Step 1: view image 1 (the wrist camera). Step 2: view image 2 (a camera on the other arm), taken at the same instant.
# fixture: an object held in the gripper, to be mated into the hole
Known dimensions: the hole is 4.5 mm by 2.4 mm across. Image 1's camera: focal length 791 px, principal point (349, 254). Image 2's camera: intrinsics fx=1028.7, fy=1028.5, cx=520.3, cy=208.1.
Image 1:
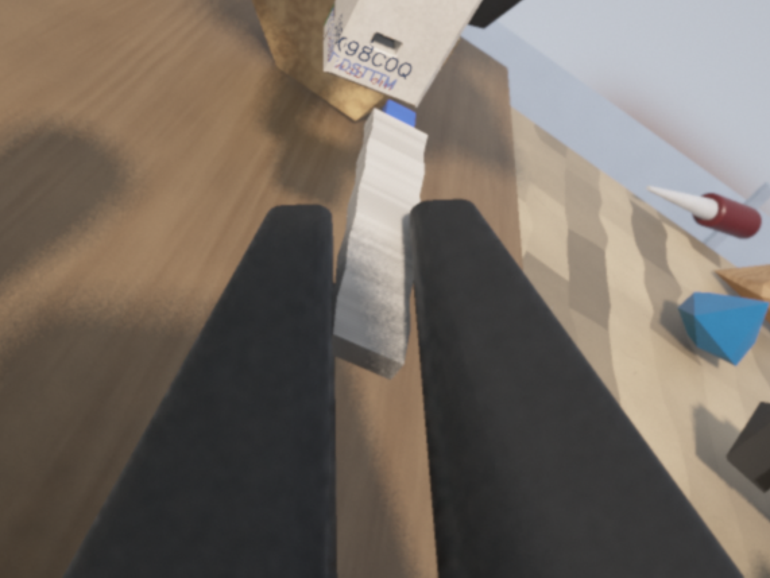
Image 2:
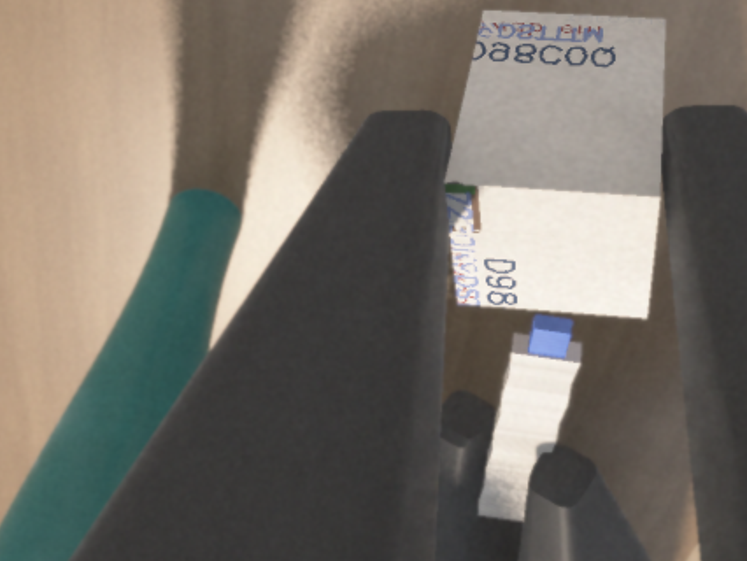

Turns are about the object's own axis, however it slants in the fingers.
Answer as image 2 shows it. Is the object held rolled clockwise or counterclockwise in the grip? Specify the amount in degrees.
counterclockwise, 28°
